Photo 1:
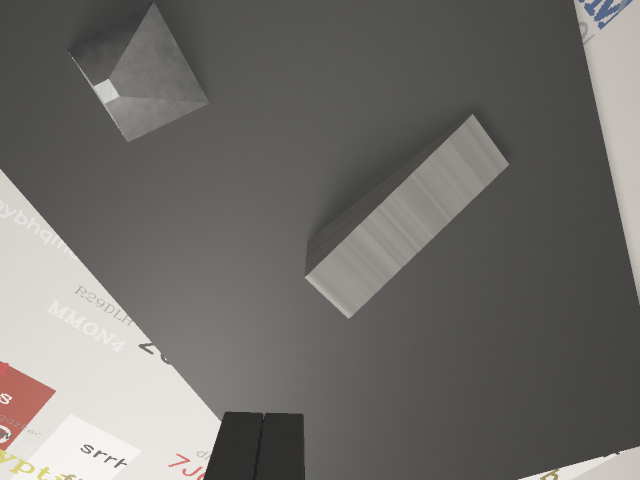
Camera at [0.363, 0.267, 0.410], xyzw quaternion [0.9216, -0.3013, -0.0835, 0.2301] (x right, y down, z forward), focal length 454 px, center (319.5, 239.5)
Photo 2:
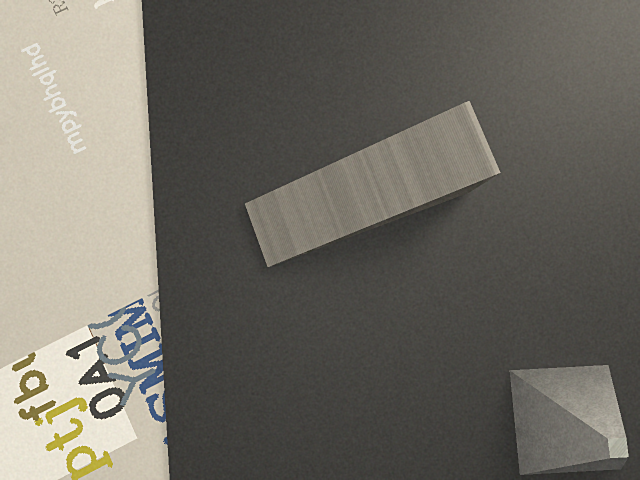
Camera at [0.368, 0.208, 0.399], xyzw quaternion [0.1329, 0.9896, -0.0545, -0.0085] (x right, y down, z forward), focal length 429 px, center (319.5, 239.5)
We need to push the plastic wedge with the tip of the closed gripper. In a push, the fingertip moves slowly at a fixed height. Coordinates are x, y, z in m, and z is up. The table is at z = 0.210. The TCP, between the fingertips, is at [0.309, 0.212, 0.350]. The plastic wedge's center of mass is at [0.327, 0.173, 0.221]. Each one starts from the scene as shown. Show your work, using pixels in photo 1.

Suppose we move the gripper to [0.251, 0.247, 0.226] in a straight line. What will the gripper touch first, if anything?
Path of the gripper's tip: [265, 438] to [148, 206]
Height above the table: 0.140 m to 0.016 m
Nothing is in the way.
Answer: Nothing

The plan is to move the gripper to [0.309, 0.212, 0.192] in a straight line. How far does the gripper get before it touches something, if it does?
Path of the gripper's tip: [265, 438] to [303, 167]
Height above the table: 0.140 m to -0.018 m
After 0.142 m, a finger hits the table at [301, 165].
Answer: About 0.142 m

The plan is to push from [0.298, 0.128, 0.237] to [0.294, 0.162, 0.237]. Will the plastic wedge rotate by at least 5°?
Center of mass: [382, 230]
Path: [384, 342] to [338, 300]
Looking along the push, its line passes 0.034 m left of the center of mass.
Pushing on the left turns it clockwise.
Answer: Yes

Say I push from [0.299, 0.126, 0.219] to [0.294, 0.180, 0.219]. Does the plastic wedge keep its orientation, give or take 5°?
Center of mass: [382, 230]
Path: [386, 322] to [316, 254]
Looking along the push, its line passes 0.032 m left of the center of mass.
Pushing on the left turns it clockwise.
Answer: No.

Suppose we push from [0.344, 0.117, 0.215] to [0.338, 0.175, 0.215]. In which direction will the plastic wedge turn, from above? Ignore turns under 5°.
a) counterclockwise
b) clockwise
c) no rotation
Center of mass: [382, 230]
Path: [467, 286] to [399, 210]
Looking along the push, its line passes 0.011 m right of the center of mass.
Pushing on the right turns it counterclockwise.
Answer: a

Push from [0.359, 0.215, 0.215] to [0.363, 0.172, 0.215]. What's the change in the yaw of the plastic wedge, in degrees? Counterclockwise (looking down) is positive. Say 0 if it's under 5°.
Center of mass: [382, 230]
Path: [391, 113] to [449, 185]
Looking along the push, its line passes 0.036 m left of the center of mass.
Pushing on the left turns it clockwise.
Answer: -29

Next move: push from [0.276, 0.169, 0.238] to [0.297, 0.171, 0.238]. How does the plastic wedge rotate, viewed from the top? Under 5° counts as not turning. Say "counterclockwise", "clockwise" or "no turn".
Center of mass: [382, 230]
Path: [300, 310] to [332, 287]
The line of the push goes through the center of mass.
That leaves almost no lever to turn it.
Answer: no turn
